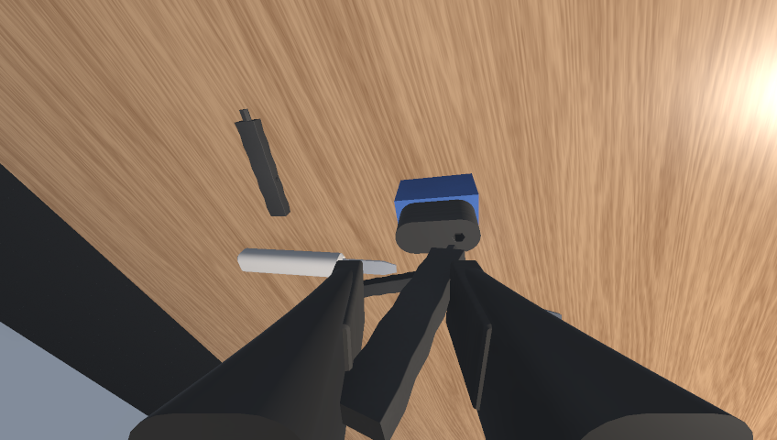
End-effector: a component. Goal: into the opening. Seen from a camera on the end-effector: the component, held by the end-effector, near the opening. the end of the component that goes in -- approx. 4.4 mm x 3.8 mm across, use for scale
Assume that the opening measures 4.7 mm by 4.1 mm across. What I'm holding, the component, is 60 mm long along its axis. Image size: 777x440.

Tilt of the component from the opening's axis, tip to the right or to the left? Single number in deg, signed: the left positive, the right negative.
-17
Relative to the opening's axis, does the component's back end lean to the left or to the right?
left
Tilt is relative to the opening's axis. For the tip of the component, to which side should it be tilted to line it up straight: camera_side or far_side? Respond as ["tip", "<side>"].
["tip", "camera_side"]
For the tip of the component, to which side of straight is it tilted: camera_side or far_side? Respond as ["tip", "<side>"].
["tip", "far_side"]
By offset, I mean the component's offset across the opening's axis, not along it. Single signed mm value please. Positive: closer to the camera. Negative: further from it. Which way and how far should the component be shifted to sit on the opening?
-2.9
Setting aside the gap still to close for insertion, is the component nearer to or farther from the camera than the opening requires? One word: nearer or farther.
nearer
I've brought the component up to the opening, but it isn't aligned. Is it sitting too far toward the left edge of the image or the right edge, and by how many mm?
The left edge, 2.7 mm
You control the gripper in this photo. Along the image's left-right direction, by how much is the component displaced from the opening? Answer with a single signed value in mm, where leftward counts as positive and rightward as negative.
+2.7 mm
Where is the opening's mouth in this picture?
(458, 237)
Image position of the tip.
(452, 249)
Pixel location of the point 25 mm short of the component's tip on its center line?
(428, 292)
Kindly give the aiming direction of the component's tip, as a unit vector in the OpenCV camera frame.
[0.47, -0.38, 0.80]
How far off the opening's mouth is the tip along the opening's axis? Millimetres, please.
11.1 mm
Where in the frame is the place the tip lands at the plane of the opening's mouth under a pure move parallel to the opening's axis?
(450, 231)
